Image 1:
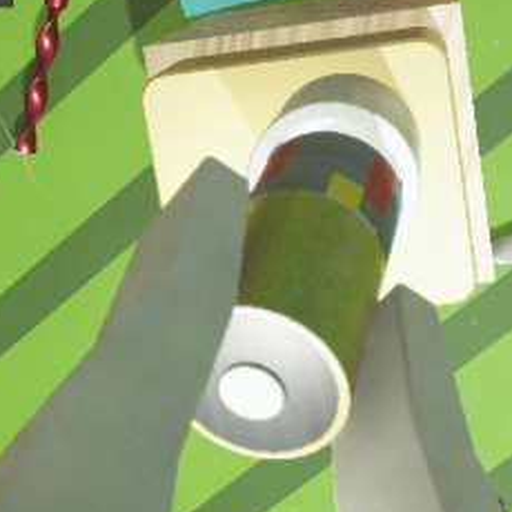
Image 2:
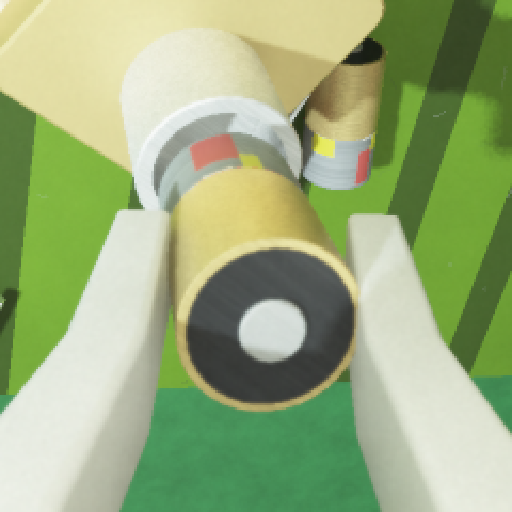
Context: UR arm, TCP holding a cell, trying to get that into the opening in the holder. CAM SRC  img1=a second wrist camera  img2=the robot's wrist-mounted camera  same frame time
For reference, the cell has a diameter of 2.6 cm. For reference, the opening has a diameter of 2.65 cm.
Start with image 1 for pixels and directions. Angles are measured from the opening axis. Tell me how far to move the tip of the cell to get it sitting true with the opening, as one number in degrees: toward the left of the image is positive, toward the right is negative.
2°

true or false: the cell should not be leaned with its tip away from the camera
false

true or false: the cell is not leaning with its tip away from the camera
true

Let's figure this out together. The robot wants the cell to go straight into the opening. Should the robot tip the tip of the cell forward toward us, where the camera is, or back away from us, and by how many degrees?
Back away from us, 16 degrees.

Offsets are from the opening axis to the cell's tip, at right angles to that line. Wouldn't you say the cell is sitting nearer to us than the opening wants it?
Yes

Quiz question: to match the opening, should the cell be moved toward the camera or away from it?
Away from it
